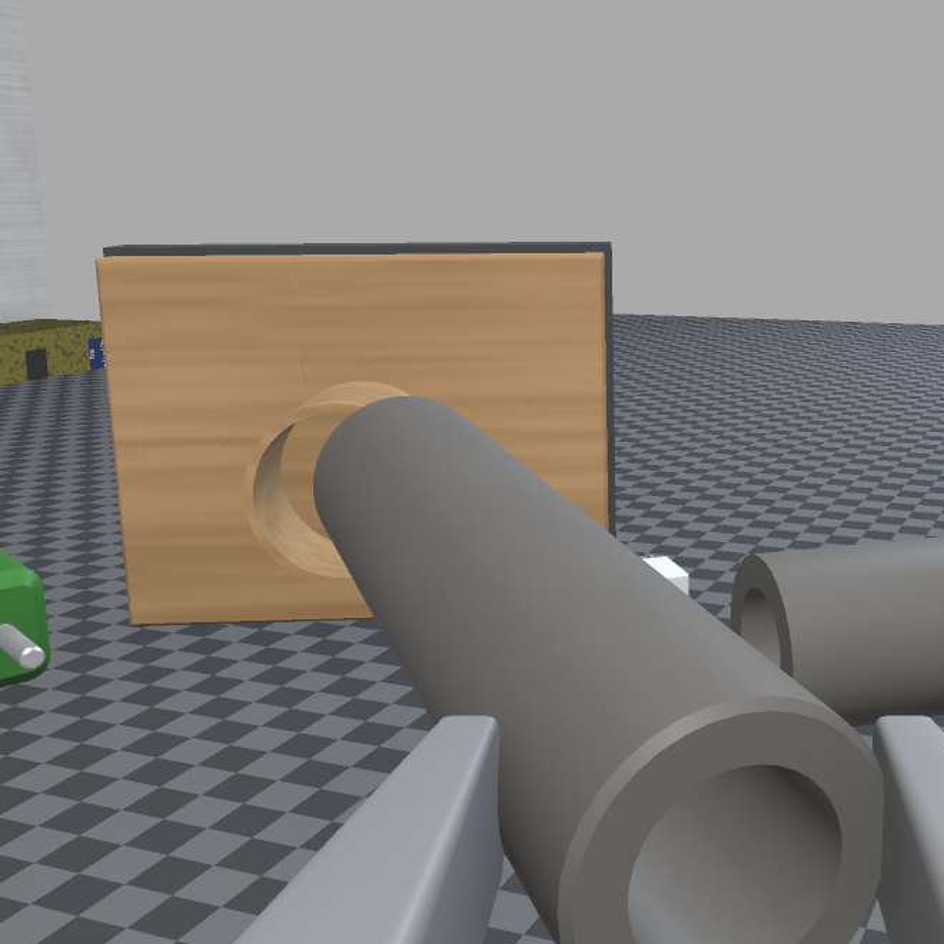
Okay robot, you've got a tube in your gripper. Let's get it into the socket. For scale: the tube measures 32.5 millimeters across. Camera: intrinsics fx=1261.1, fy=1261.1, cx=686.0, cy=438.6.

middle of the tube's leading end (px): (403, 482)
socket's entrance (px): (340, 496)
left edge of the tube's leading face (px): (313, 492)
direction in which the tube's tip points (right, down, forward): [-0.41, -0.22, 0.89]
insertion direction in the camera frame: [-0.07, -0.20, 0.98]
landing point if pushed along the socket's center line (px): (414, 465)
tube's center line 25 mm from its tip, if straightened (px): (381, 517)

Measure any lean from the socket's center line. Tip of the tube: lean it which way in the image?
Right

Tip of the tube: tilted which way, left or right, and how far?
20° to the left

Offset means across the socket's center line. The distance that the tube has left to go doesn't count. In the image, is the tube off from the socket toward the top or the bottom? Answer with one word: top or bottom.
top

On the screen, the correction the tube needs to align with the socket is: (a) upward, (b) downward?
(b) downward

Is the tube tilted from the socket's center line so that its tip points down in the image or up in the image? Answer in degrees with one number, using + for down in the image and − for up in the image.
-2

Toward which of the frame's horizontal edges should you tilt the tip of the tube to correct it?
Toward the bottom edge

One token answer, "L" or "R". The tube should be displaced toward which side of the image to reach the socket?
L
